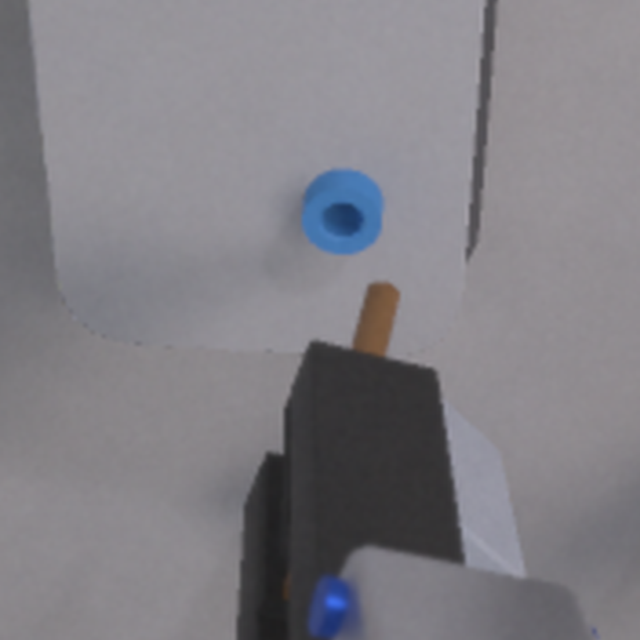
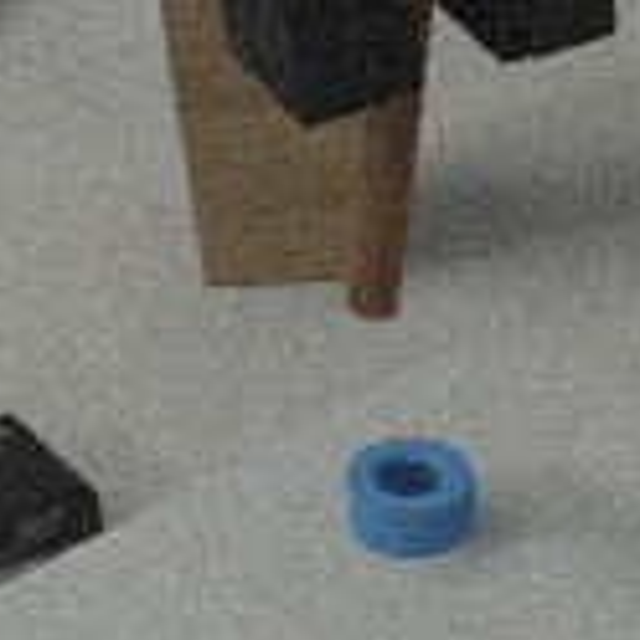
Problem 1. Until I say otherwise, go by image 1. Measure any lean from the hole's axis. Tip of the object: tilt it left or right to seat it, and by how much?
Left by 7.5°
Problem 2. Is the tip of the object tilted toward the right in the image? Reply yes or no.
yes
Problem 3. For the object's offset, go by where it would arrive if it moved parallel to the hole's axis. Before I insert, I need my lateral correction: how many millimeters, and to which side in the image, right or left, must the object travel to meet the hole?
5.6 mm, left
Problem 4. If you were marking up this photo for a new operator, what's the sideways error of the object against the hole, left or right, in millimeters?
Right, 5.6 mm
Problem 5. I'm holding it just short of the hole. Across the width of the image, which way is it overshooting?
To the right.
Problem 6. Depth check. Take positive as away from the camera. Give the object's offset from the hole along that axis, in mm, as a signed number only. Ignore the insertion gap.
+1.5
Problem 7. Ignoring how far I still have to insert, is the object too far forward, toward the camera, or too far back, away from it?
It's too far back.
